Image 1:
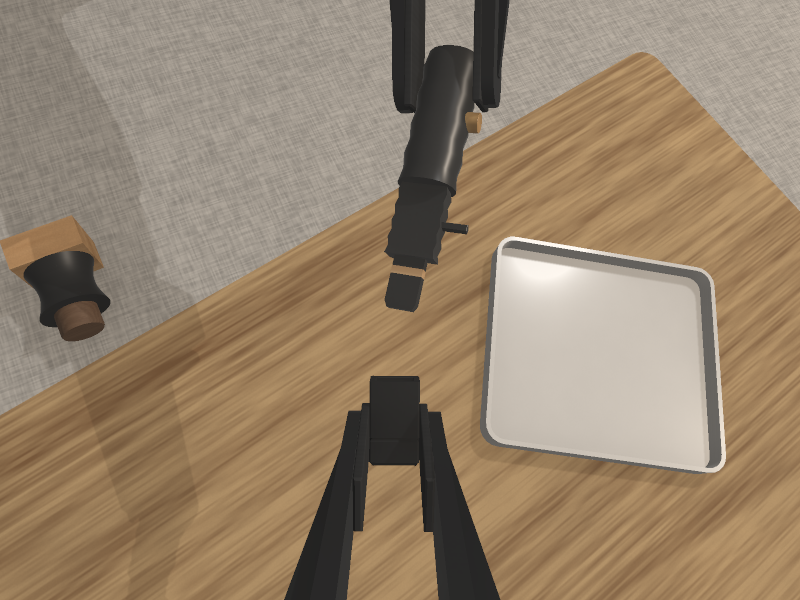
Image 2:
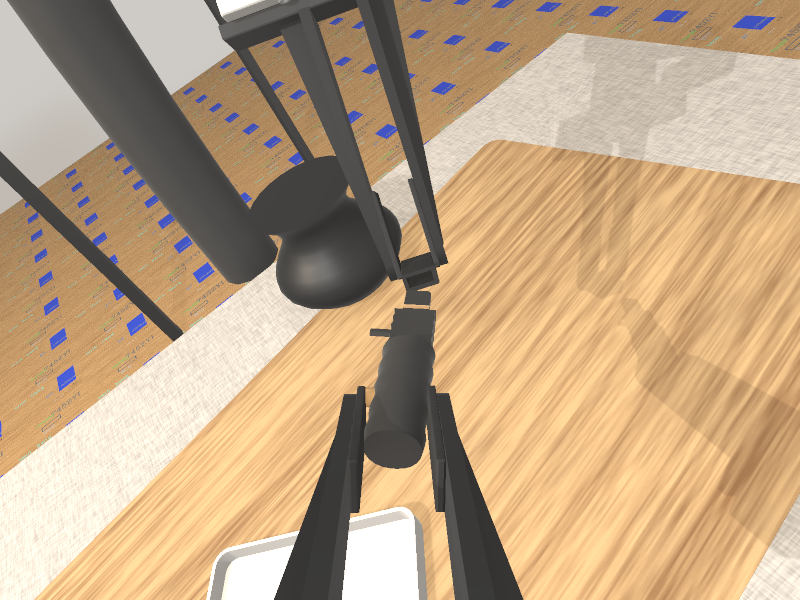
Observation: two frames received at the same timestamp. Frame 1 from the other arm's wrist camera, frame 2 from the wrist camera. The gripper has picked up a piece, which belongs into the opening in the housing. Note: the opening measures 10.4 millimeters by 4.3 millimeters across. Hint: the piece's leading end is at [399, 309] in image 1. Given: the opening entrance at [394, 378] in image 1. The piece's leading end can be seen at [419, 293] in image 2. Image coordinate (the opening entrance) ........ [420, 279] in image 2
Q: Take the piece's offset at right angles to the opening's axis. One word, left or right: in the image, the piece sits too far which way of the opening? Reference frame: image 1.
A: right
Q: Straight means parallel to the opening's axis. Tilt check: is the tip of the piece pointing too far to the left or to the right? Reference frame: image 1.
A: left
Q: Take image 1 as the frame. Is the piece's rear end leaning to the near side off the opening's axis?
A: no
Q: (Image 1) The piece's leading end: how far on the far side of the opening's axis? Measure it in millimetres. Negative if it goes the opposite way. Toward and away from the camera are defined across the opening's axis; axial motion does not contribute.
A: -1
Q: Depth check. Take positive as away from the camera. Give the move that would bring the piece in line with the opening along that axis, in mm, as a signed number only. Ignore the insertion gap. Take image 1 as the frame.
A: +1
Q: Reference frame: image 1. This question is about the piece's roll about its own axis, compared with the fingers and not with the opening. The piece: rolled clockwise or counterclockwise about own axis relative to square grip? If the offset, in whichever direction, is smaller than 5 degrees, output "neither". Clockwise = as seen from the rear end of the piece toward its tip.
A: neither
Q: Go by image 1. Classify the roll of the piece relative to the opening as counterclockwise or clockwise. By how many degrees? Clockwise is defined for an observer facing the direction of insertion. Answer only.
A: clockwise, 18 degrees
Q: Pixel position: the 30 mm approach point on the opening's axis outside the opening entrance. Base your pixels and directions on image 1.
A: [395, 272]
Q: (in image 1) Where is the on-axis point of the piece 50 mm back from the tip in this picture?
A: [436, 141]
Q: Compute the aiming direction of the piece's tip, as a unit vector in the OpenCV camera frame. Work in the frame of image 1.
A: [-0.21, 0.97, -0.14]
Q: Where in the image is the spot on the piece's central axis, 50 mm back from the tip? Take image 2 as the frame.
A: [403, 384]
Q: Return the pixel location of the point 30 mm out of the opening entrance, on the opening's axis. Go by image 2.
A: [424, 303]
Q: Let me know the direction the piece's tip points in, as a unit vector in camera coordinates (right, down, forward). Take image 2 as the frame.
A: [0.12, -0.55, 0.82]
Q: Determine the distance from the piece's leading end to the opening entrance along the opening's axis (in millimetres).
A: 20 mm
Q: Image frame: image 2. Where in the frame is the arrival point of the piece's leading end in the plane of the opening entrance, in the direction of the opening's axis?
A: [417, 278]
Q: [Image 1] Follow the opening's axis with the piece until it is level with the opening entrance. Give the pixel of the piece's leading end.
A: [399, 379]
